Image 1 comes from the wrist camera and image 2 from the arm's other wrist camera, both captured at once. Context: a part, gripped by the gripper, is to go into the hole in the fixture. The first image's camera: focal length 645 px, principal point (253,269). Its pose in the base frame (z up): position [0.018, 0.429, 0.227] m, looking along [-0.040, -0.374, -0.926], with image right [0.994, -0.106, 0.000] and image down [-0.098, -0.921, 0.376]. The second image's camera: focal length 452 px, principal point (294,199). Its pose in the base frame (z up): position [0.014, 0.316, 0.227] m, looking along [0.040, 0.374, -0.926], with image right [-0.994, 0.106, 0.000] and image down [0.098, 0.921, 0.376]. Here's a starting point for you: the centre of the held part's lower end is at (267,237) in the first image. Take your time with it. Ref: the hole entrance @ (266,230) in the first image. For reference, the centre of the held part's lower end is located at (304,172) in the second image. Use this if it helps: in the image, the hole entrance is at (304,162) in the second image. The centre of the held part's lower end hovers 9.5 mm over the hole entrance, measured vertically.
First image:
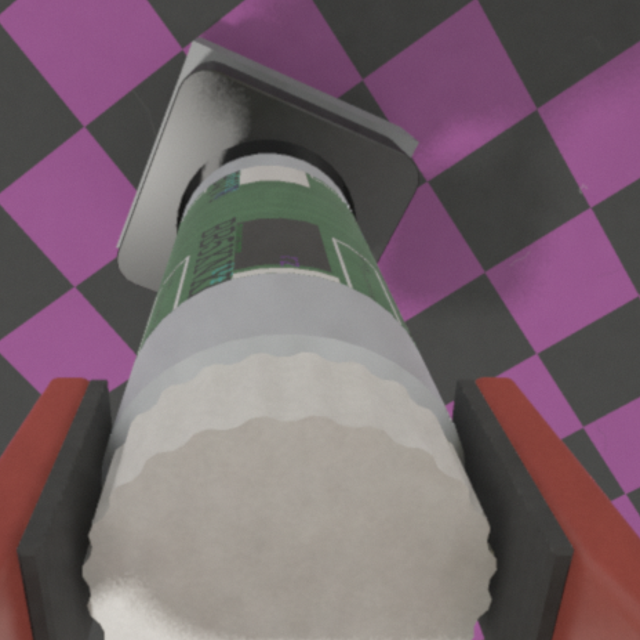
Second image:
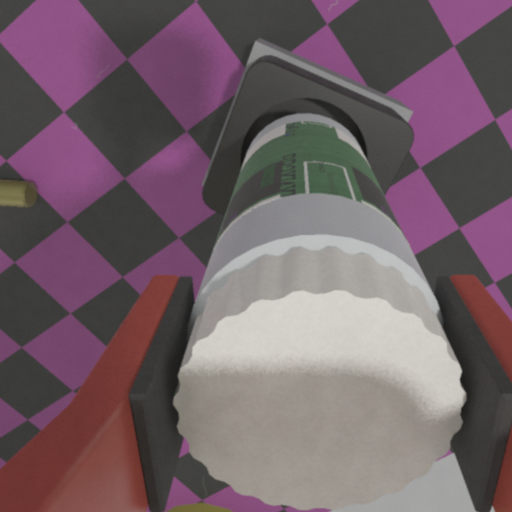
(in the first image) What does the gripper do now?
It's lined up and straight, so push it straight in.
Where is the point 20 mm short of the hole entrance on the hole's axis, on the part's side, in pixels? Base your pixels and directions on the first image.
(267,255)
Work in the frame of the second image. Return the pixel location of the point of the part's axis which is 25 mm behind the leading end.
(305,196)
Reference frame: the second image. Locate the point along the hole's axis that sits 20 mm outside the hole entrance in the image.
(305,179)
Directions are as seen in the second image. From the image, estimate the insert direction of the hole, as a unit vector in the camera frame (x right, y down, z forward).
[0.00, -0.38, 0.93]
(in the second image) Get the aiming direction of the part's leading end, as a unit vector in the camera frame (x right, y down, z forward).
[0.00, -0.38, 0.93]
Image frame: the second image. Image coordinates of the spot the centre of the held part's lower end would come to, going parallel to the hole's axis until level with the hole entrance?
(303,164)
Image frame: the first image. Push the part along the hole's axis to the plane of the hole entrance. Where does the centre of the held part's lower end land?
(266,226)
